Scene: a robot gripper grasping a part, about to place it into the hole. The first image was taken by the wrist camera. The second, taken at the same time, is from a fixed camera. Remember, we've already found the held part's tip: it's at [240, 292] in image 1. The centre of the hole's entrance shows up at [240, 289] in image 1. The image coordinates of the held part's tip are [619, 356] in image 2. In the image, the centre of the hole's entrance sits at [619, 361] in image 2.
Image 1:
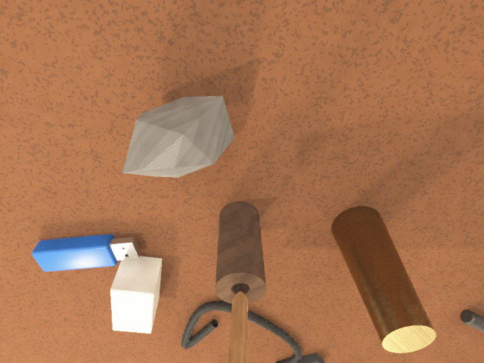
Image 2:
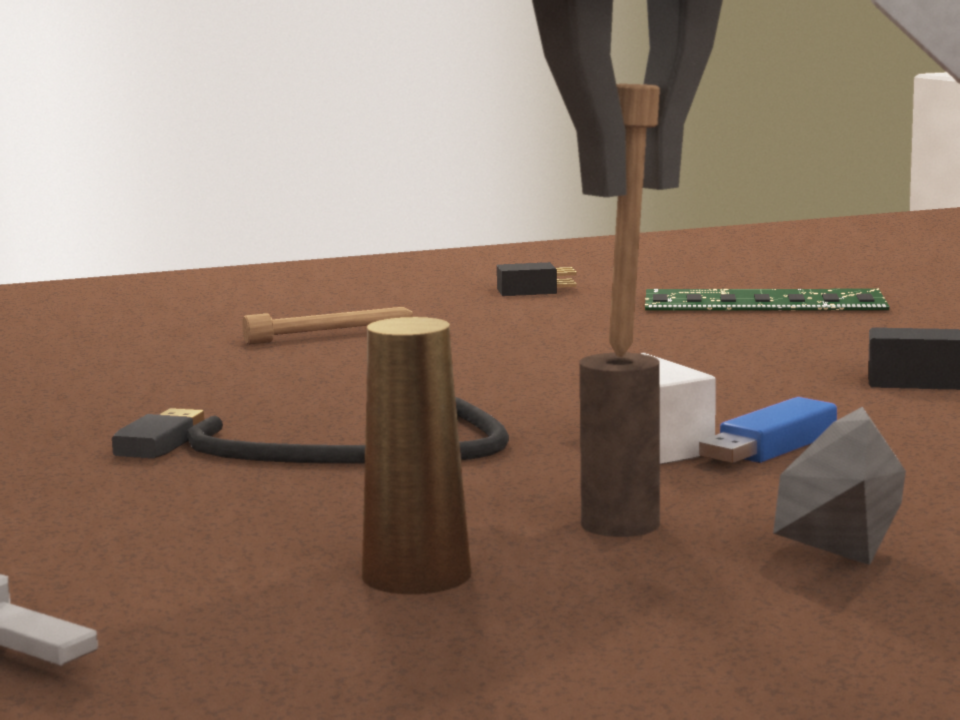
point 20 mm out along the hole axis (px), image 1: [241, 338]
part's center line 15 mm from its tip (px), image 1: [238, 327]
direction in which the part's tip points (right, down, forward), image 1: [0.04, -0.55, 0.83]
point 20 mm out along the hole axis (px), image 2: [619, 283]
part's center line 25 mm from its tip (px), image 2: [625, 258]
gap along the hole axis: 1.4 mm
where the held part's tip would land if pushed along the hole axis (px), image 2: [619, 361]
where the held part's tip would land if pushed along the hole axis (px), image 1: [240, 289]
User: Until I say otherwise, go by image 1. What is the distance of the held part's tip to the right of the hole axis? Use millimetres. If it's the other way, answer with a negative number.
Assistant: -0.1
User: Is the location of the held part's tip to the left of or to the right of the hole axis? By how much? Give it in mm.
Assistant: left, 0.1 mm
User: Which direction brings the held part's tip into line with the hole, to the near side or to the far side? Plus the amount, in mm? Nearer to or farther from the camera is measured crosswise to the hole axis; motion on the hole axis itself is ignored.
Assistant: far side, 0.1 mm
